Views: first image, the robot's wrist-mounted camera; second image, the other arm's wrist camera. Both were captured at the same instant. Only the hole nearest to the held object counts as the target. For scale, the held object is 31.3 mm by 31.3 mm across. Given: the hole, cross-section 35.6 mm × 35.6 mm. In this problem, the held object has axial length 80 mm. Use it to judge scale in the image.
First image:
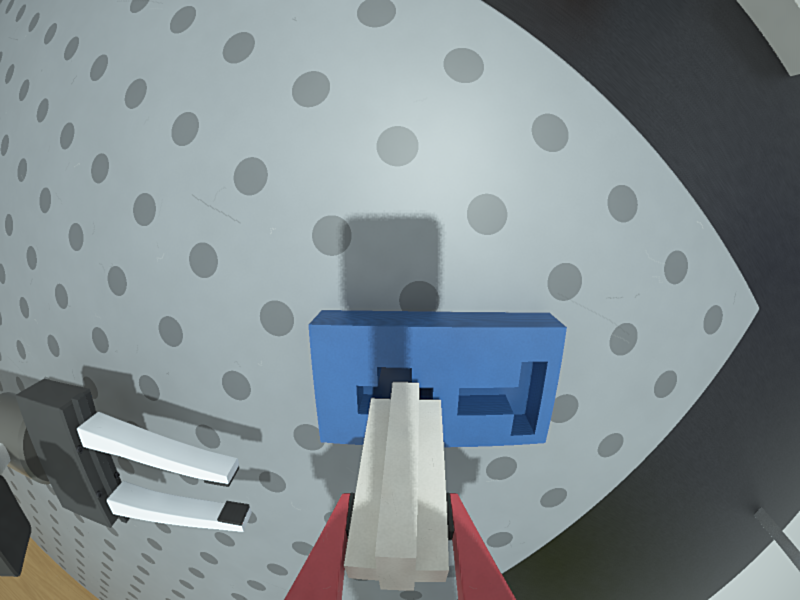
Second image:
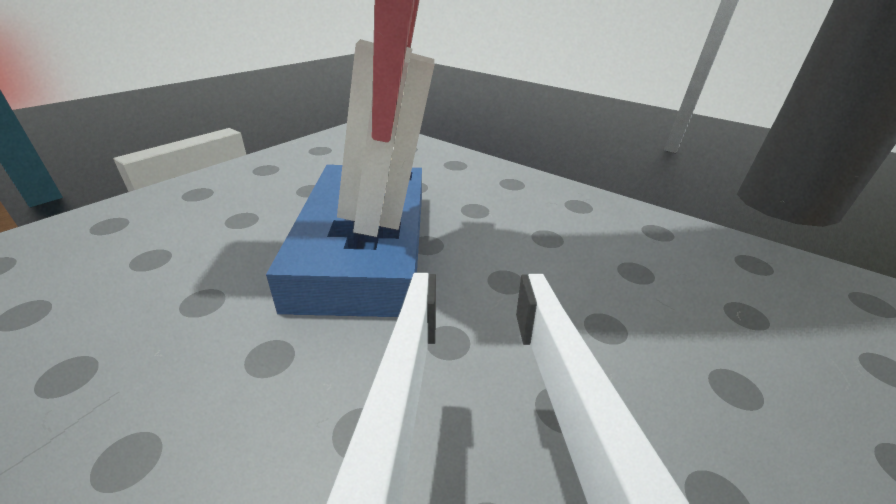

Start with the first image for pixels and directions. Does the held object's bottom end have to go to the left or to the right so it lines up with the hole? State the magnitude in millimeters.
5.5 mm left
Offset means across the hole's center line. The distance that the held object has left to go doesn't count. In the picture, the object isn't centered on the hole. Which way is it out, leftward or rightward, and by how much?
Rightward, 5.5 mm
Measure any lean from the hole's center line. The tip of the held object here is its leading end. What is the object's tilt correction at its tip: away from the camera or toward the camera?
The tip needs 12° away from the camera.
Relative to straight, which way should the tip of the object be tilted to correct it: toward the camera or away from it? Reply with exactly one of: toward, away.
away
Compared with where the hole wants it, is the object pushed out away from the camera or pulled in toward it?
Pushed out
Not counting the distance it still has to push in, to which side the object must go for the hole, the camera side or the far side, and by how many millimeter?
To the camera side, 1.2 mm.
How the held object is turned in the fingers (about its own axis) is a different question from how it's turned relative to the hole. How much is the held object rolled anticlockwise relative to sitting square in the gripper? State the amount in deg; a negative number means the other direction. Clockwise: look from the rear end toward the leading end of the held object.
+1
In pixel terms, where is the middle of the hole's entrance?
(394, 401)
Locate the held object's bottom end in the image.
(405, 408)
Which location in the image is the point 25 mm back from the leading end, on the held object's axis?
(403, 449)
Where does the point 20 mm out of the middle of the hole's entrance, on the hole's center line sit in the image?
(391, 425)
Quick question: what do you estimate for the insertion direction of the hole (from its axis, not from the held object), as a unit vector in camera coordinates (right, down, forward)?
[0.05, -0.25, 0.97]
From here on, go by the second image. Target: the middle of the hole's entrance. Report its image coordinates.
(365, 229)
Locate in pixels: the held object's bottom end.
(369, 217)
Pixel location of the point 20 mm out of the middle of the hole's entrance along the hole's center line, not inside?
(362, 194)
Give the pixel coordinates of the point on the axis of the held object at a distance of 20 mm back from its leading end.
(375, 183)
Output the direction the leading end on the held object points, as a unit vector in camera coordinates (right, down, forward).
[-0.24, 0.79, 0.57]
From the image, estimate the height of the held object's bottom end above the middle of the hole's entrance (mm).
3.6
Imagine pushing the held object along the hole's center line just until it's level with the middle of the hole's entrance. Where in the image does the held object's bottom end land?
(369, 223)
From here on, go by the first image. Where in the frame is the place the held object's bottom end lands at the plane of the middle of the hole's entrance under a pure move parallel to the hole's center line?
(406, 404)
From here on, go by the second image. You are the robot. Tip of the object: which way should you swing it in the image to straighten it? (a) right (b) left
a
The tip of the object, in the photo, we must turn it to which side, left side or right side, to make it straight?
right
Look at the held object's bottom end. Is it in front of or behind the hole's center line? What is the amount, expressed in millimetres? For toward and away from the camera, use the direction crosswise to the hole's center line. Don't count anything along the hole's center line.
5.0 mm behind
